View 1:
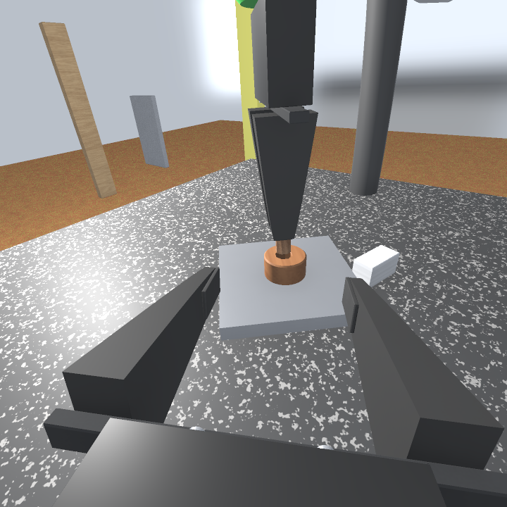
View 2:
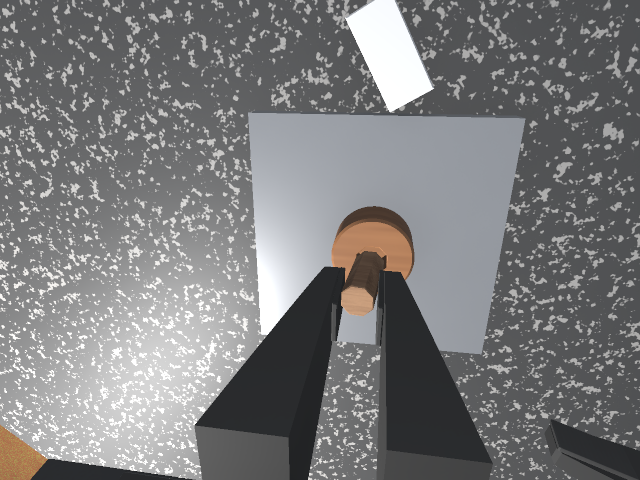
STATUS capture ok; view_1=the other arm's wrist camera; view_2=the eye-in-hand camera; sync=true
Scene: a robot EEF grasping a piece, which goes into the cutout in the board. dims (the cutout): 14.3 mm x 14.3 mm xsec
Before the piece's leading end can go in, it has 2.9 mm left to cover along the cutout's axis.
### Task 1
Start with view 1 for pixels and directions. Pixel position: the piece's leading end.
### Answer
x=283, y=251

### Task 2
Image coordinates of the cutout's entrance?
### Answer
x=283, y=254

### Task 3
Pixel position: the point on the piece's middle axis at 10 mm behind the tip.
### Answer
x=283, y=241

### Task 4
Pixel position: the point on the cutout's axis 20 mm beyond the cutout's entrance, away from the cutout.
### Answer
x=283, y=235

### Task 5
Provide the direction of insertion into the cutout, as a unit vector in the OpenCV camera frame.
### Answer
[0.05, 0.85, 0.53]

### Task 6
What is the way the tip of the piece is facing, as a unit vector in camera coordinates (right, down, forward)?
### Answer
[0.07, 0.90, 0.44]

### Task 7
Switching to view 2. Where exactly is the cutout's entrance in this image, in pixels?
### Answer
x=371, y=261

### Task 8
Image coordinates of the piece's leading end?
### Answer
x=369, y=264

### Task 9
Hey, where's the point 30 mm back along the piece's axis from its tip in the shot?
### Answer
x=359, y=294

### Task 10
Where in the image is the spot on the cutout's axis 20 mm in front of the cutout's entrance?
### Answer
x=370, y=280

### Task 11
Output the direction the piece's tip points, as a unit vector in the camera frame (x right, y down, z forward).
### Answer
[0.24, -0.37, 0.90]

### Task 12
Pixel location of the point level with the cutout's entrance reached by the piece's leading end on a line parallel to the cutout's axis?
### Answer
x=369, y=261

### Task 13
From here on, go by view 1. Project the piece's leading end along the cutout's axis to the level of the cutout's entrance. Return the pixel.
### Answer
x=283, y=254

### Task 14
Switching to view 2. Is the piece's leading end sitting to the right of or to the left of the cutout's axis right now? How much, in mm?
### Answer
left, 0.9 mm

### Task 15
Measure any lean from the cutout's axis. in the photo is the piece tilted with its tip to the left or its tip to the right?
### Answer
right

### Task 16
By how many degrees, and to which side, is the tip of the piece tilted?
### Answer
6° to the right

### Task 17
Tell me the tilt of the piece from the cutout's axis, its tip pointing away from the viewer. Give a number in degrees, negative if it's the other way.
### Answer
0

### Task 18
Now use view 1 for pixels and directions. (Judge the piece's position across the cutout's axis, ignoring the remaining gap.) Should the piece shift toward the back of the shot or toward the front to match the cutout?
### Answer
Toward the front

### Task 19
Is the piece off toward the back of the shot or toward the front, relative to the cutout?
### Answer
Toward the back
